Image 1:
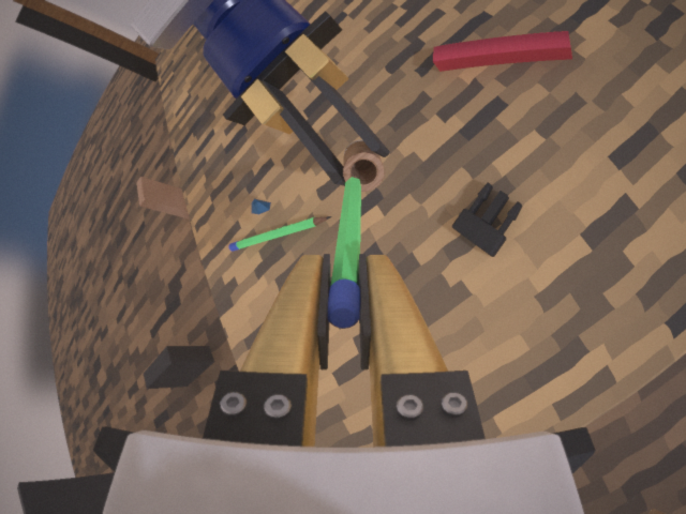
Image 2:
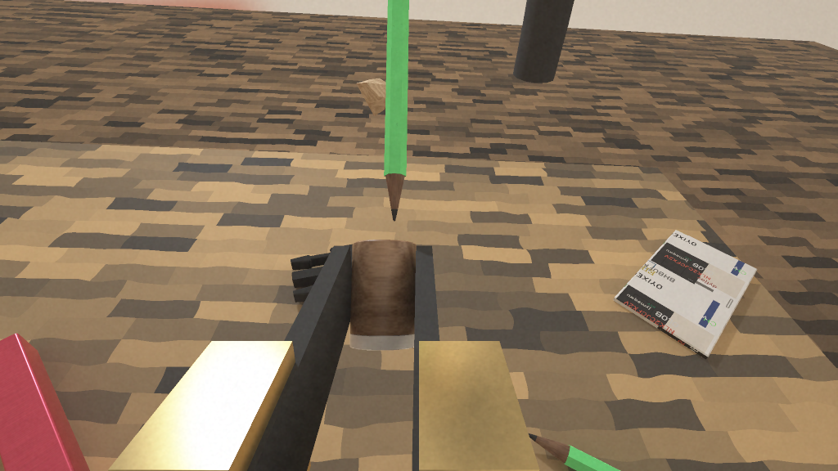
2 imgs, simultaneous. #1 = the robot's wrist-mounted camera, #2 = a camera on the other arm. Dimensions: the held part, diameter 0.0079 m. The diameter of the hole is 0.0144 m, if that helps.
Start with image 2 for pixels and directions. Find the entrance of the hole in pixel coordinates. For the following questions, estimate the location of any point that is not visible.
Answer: (384, 244)

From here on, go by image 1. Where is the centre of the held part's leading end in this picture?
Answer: (354, 175)

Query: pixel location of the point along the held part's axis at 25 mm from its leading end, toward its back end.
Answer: (352, 190)

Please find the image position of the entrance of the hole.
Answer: (363, 172)

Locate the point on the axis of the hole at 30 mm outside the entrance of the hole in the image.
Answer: (366, 190)

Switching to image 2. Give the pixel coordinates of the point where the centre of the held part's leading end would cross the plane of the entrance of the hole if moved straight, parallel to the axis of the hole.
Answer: (394, 242)

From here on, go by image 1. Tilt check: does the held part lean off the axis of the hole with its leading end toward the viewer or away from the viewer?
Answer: Away

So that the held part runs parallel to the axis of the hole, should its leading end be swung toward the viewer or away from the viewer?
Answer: Toward

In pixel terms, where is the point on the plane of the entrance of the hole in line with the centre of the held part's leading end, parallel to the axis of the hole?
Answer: (353, 171)

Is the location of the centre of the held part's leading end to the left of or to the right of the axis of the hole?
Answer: Left

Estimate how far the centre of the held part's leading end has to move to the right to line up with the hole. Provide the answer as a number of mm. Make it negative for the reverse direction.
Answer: 5.4

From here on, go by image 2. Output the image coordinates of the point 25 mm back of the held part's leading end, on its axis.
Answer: (395, 150)

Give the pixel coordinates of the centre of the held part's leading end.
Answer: (394, 220)

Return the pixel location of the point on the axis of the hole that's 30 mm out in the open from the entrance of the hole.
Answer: (385, 163)

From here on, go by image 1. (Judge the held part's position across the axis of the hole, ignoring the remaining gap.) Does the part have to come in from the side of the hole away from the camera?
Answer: No

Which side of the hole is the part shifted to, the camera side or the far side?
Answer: The camera side, 1.2 mm.

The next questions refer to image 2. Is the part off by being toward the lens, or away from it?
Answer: Toward the lens, 4.4 mm.
